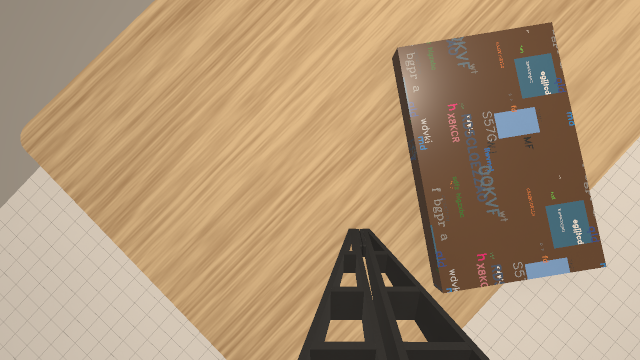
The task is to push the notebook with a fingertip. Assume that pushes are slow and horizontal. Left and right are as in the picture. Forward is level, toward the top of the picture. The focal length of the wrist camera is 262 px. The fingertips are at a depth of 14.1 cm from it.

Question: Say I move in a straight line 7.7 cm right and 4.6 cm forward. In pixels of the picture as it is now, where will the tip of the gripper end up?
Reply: (499, 148)

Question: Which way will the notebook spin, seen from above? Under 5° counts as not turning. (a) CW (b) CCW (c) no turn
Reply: c
